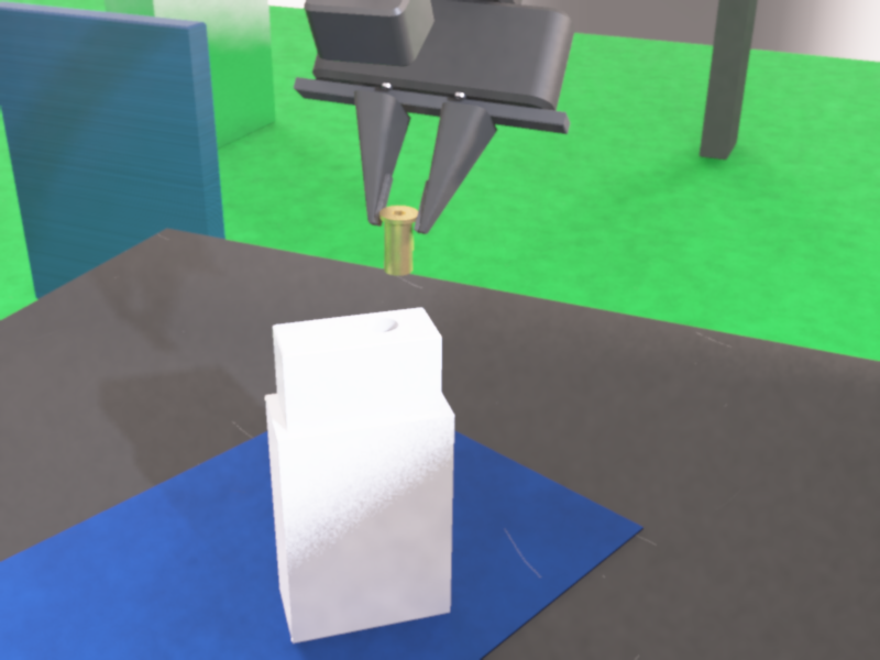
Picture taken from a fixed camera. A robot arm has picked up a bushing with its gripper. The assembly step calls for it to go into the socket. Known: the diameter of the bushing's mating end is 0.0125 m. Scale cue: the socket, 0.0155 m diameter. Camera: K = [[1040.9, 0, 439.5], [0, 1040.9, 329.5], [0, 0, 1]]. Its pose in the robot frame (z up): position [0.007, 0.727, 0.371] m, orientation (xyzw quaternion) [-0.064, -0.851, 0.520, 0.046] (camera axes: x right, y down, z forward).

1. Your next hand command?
Move the bushing 7.5 mm to the left. Then push it straight in.

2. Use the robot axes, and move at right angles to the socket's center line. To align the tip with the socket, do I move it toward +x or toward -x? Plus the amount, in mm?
7.5 mm +x

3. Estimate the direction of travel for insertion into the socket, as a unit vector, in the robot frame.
[0.00, 0.00, -1.00]

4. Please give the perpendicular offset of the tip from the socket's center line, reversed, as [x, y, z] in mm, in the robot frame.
[7.5, -0.6, 0.0]
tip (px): (398, 269)
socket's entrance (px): (382, 324)
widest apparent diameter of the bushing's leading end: 28 px
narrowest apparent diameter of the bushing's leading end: 11 px
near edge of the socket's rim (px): (382, 332)
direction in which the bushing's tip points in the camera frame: [-0.03, 0.89, 0.46]
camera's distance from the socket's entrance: 47.4 cm
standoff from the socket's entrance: 27.2 mm
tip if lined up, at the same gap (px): (381, 270)
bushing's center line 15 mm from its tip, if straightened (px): (397, 238)
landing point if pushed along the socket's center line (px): (398, 324)
